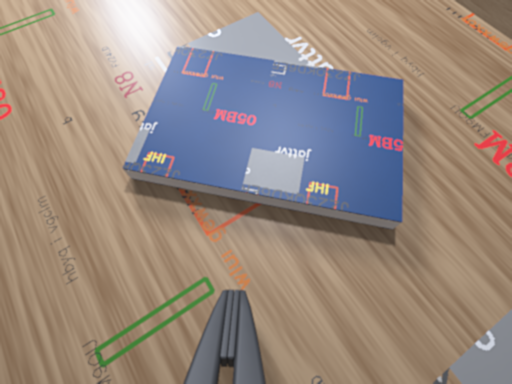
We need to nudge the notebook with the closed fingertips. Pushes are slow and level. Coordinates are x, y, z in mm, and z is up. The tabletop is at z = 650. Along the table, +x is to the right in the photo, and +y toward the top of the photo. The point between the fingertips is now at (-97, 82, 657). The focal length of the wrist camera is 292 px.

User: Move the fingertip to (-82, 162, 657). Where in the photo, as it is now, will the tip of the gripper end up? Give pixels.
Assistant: (267, 137)

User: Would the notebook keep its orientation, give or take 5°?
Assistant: Yes.

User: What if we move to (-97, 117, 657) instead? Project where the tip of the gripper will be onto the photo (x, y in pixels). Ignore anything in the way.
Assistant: (236, 215)
